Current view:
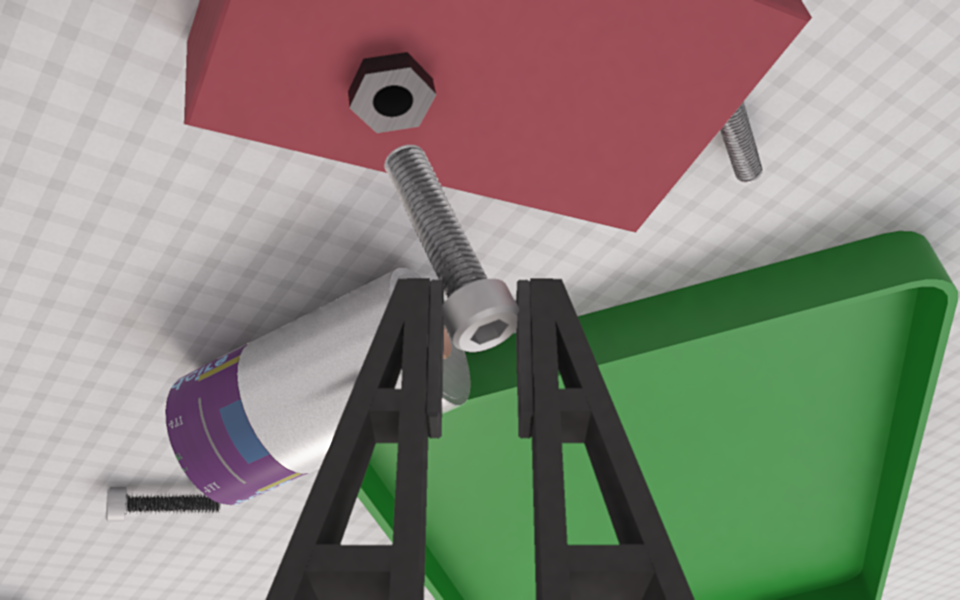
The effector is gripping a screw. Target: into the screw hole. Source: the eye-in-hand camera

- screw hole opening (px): [393, 101]
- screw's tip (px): [403, 158]
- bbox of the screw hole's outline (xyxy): [372, 85, 413, 117]
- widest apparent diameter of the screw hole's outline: 41 px
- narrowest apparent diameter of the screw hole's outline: 32 px
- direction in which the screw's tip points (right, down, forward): [-0.39, -0.78, 0.49]

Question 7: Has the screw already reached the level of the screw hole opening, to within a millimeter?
no
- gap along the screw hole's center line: 18.1 mm
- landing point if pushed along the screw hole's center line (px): [390, 76]

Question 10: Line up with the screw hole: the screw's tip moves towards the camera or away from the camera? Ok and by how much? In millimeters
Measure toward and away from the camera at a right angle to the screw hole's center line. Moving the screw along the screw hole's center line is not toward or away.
4.7 mm away

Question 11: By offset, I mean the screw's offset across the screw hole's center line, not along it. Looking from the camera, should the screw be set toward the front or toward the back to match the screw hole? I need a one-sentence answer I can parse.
It should be set toward the back.

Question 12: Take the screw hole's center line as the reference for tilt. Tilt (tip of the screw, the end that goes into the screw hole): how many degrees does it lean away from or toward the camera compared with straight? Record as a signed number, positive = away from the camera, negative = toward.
-7°

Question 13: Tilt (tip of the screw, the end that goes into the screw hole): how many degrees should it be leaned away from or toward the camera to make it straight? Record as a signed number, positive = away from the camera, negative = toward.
7°

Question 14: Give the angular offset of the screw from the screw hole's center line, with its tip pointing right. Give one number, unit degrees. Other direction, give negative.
-13

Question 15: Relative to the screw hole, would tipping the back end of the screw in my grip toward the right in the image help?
No
